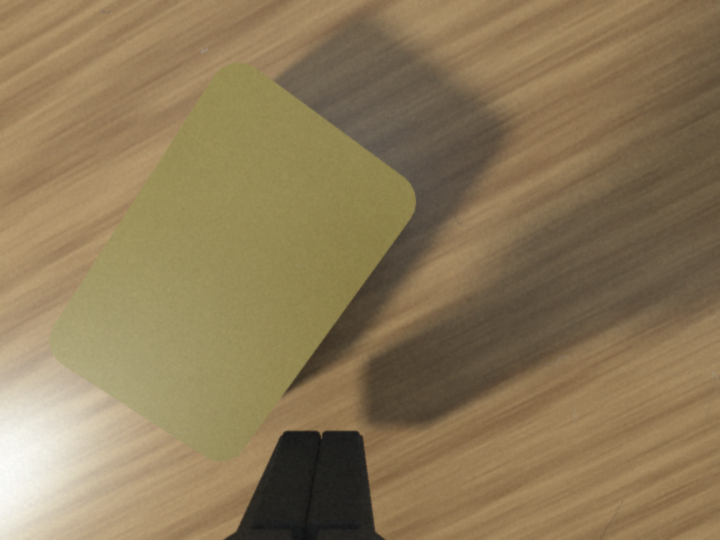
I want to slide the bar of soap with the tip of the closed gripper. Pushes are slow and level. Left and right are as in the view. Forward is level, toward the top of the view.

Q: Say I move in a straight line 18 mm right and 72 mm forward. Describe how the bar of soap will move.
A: It slides, and turns counterclockwise by about 15° (seen from above).
